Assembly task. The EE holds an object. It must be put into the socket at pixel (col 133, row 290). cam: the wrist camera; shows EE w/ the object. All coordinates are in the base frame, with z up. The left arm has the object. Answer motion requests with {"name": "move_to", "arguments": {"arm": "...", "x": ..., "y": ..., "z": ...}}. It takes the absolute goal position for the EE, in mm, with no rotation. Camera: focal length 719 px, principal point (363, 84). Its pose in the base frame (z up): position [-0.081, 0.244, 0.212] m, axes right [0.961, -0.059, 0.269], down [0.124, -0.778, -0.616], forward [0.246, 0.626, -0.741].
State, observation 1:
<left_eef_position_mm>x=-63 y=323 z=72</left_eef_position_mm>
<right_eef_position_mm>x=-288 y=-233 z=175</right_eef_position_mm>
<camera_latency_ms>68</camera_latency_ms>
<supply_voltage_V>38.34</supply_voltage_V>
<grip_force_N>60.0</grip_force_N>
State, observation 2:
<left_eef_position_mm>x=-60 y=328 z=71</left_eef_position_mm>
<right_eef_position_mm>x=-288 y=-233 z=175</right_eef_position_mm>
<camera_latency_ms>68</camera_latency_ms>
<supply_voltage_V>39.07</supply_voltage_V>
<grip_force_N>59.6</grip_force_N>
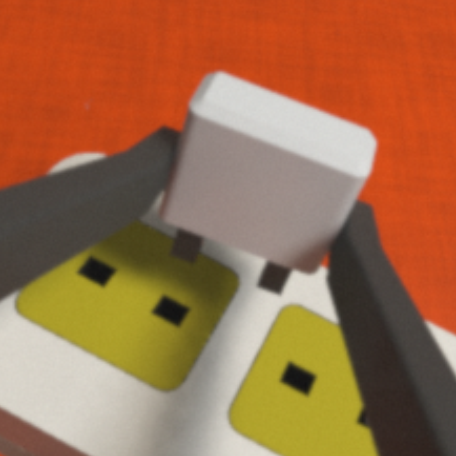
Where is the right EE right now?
x=-288 y=-233 z=175
